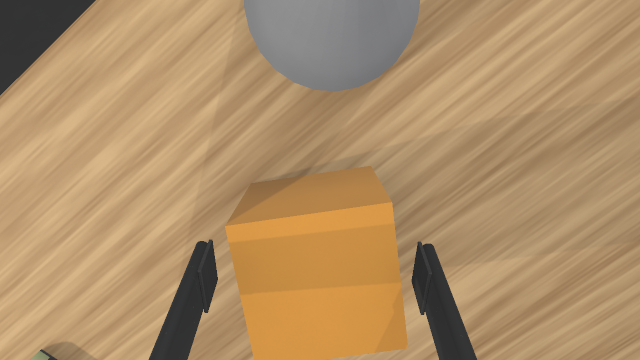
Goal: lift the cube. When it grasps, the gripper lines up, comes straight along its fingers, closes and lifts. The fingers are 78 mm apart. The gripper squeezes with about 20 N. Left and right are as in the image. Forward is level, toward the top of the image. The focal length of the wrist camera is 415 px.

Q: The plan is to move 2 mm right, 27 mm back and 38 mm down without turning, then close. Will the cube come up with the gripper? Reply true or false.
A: true
